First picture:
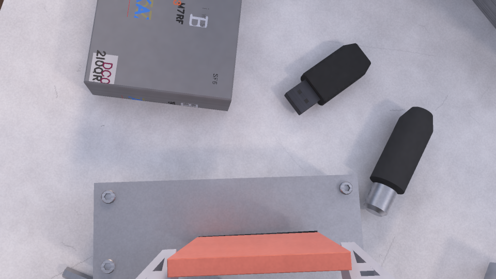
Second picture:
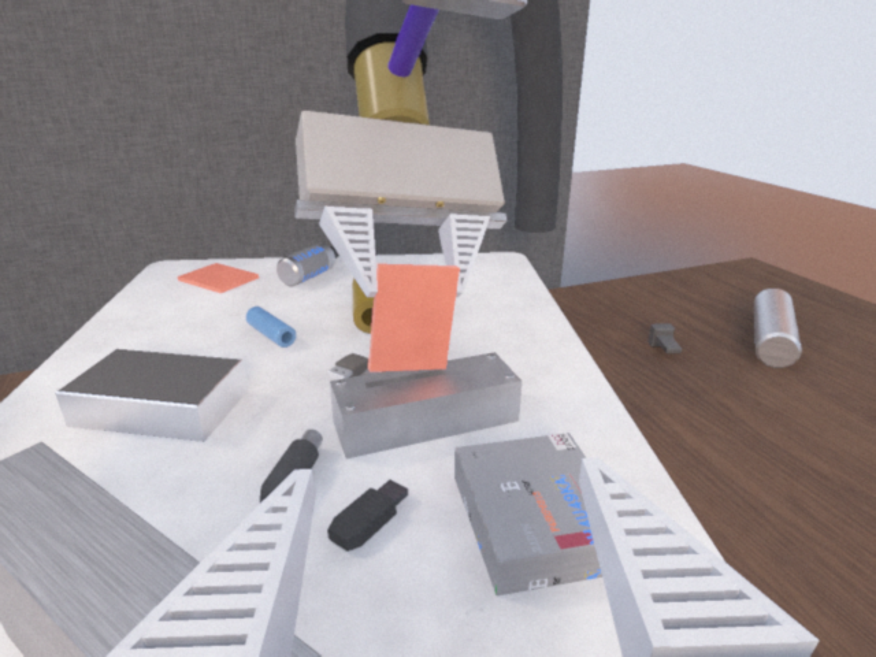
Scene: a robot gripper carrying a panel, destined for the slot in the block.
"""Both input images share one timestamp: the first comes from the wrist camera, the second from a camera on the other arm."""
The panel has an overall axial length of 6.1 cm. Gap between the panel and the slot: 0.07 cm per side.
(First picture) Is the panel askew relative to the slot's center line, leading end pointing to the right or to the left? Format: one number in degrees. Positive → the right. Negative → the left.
8

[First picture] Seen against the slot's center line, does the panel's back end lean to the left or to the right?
Left

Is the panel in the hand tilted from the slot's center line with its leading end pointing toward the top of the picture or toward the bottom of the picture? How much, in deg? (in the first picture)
3° up

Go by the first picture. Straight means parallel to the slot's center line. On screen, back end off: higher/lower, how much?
Lower, 3°

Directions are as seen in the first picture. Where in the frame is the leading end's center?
(258, 240)

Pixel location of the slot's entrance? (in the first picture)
(259, 241)

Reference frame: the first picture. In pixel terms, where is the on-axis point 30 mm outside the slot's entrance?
(273, 244)

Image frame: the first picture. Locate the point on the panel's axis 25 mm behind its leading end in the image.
(258, 248)

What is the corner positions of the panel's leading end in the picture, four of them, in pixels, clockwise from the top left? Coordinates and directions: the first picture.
(197, 237), (318, 232), (319, 244), (197, 249)

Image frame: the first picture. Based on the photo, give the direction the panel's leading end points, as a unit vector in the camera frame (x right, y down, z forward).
[0.02, 0.12, 0.99]

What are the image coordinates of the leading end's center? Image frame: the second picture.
(407, 368)

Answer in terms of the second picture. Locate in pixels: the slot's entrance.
(405, 378)

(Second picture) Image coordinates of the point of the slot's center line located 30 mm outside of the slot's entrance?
(404, 331)

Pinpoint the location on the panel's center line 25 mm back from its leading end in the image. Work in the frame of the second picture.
(412, 328)

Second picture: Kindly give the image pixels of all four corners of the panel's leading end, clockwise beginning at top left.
(368, 368), (443, 365), (445, 368), (369, 372)

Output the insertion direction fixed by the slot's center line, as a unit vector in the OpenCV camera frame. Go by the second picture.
[0.00, 0.89, 0.45]

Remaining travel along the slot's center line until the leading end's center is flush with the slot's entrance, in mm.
6.4 mm

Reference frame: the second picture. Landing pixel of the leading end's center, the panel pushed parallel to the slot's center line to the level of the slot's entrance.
(407, 378)

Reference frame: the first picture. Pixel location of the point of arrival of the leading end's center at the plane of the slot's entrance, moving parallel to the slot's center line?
(255, 240)
